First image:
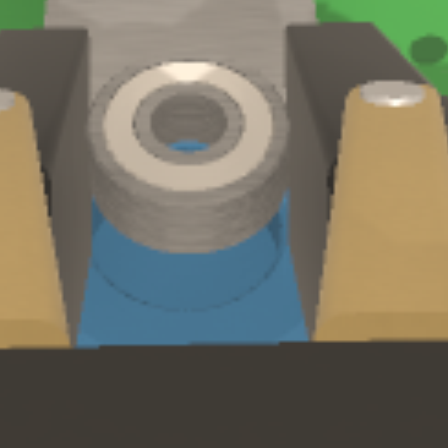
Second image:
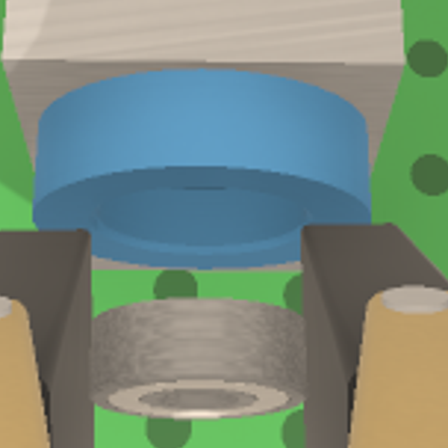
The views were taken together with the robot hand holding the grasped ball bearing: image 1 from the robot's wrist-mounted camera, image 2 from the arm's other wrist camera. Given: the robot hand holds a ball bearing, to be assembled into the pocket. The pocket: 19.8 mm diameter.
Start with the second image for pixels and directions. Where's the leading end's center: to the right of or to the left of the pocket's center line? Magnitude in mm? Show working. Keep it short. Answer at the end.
Leading end at (198, 324), pocket at (201, 222)
Gap along the axis ≈ 10.0 mm
Pushed straight in, it lands at (199, 214)
Its miss has a component of 2.5 px to the left
Scale that way ≈ 10.68 px/mm
Offset = 2.5 / 10.68 = 0.2 mm
Answer: Left, 0.2 mm
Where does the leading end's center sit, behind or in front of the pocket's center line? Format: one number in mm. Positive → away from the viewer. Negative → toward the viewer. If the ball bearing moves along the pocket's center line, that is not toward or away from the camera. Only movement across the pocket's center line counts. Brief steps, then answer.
The second image: leading end at (198, 324), pocket at (201, 222)
The first image: leading end at (188, 170), pocket at (184, 219)
Let g be the gap along the axis, d the offset away from the second image's camera, and s the offset to the right in the second image
s ≈ -0.2 mm
In the second image it looks 8.8 mm out along the axis: 0.96 g + 0.29 d = 8.8
In the first image it looks 4.4 mm out along the axis: 0.64 g + 0.77 d - 0.02 s = 4.4
Solving: g = 9.9 mm, d = -2.6 mm
Answer: -2.6
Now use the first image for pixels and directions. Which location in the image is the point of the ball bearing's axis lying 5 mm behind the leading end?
(188, 132)
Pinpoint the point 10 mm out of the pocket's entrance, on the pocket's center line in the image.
(186, 149)
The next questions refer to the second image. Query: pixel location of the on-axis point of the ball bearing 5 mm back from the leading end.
(198, 383)
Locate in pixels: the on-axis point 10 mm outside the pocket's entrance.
(200, 331)
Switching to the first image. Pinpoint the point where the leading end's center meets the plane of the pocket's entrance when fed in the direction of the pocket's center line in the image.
(186, 240)
